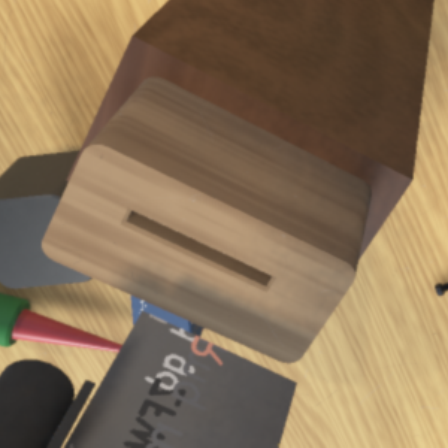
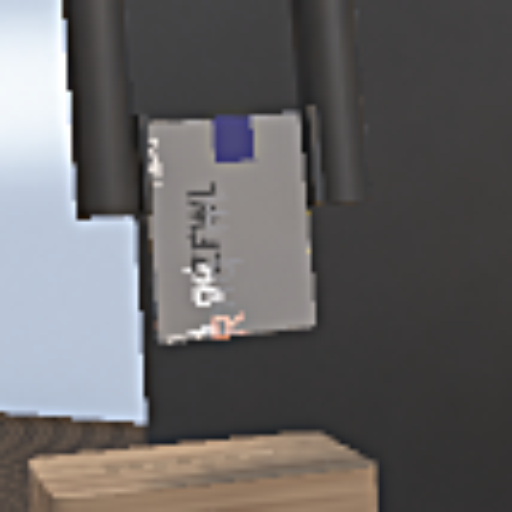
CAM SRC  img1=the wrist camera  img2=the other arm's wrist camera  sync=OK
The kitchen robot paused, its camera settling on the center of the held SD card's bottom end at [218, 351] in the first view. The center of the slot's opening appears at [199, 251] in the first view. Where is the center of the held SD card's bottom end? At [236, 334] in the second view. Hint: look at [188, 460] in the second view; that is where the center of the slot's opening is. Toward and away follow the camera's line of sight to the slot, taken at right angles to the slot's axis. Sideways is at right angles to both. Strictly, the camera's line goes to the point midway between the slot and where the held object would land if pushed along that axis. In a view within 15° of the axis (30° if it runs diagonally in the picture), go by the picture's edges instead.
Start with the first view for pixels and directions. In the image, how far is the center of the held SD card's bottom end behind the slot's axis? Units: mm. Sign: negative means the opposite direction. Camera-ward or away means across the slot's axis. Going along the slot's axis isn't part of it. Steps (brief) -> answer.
The first view: leading end at [218, 351], slot at [199, 251]
The second view: leading end at [236, 334], slot at [188, 460]
Let g be the gap along the axis, d the offset away from the first view's camera, and s the offset to the right in the first view
s ≈ 8.6 mm
In the first view it looks 11.4 mm out along the axis: 0.65 g + 0.76 d - 0.04 s = 11.4
In the second view it looks 17.7 mm out along the axis: 0.97 g - 0.22 d + 0.08 s = 17.7
Solving: g = 17.6 mm, d = 0.4 mm
So: +0.4
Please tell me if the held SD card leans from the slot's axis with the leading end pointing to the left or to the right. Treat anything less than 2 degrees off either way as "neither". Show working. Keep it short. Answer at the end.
Leading end at [218, 351]
10 mm back along its center line: [196, 405]
If it were straight, that would be at [197, 406]
The difference has a component of 1.7 px to the left
At about 7.75 px/mm, that's 1.7 / 7.75 = 0.2 mm
Its back end leans asin(0.2 / 10) = 1° that way, so its leading end points to the right
So: neither
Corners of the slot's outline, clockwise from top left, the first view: [130, 212], [271, 278], [265, 288], [124, 223]
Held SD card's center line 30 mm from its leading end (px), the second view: [220, 131]
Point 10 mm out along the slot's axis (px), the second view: [184, 391]
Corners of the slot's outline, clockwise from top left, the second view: [104, 466], [265, 450], [270, 454], [108, 470]
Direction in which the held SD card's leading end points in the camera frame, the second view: [0.08, 1.00, -0.01]
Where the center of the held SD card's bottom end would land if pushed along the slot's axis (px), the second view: [243, 453]
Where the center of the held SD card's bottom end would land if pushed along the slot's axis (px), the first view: [249, 272]
